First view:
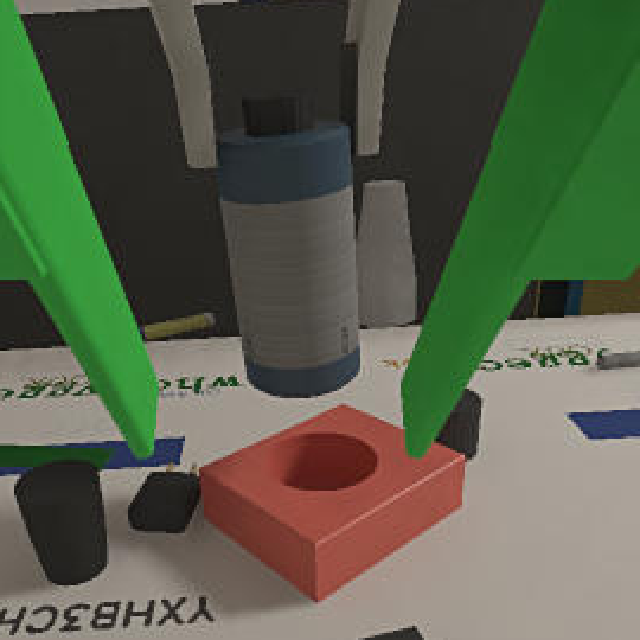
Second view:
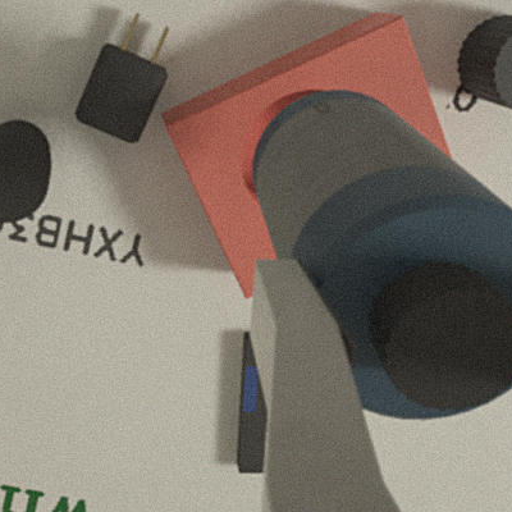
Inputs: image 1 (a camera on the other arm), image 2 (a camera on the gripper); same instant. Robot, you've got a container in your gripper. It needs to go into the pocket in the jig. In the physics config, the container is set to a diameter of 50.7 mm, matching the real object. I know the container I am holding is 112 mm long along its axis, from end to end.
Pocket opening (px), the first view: (320, 459)
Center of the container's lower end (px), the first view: (303, 372)
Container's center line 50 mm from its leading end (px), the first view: (292, 263)
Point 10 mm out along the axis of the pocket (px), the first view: (320, 440)
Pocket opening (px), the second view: (309, 158)
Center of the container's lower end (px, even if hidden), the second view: (329, 165)
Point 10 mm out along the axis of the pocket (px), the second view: (316, 164)
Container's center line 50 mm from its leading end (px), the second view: (368, 223)
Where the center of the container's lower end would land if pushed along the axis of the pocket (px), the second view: (298, 138)
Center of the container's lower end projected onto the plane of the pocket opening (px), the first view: (306, 453)
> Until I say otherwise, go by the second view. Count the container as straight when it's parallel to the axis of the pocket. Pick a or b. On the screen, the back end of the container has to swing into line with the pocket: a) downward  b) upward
b
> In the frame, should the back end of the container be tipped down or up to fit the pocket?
up
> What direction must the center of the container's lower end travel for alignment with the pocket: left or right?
Right
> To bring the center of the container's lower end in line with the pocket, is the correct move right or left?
Right
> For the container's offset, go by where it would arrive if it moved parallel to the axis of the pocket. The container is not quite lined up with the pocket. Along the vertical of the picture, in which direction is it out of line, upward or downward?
Upward
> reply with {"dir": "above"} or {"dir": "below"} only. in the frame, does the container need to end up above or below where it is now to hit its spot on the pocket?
{"dir": "below"}
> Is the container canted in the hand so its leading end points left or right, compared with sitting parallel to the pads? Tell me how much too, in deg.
Right, 4 degrees
